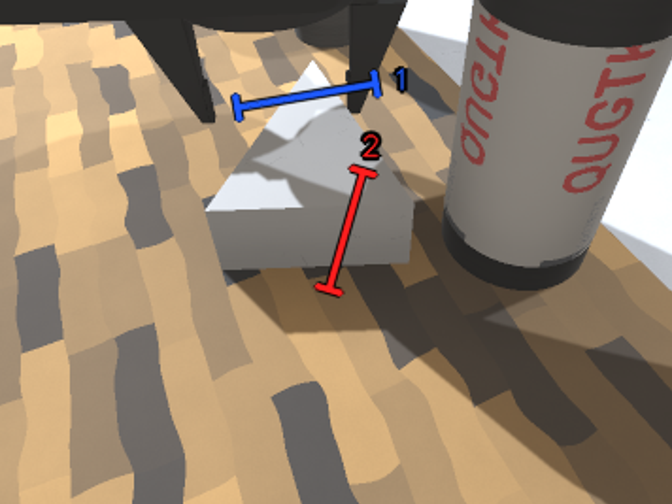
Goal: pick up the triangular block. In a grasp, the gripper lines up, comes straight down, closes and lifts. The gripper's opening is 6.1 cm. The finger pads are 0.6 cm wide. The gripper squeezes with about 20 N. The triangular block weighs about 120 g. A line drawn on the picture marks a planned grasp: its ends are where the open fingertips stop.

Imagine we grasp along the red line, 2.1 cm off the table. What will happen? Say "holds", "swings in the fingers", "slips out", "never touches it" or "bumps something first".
bumps something first
